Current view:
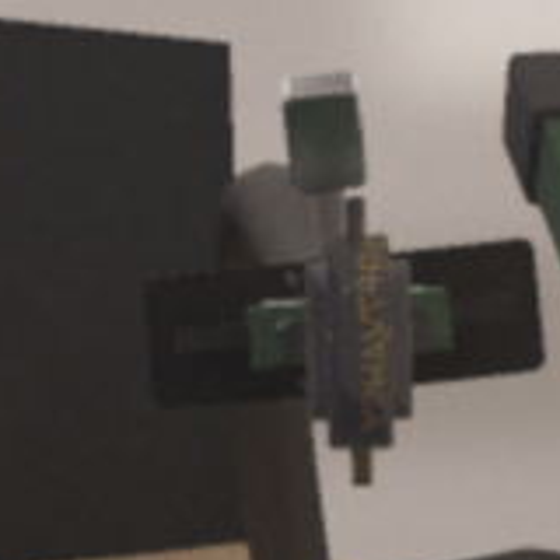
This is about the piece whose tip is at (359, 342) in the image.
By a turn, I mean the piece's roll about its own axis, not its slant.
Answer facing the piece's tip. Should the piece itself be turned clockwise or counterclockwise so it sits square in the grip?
Counterclockwise
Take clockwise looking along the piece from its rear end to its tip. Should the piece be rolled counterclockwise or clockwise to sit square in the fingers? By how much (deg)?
Clockwise, 4°
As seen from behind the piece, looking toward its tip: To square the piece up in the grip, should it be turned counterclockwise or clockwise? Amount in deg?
Clockwise, 4°
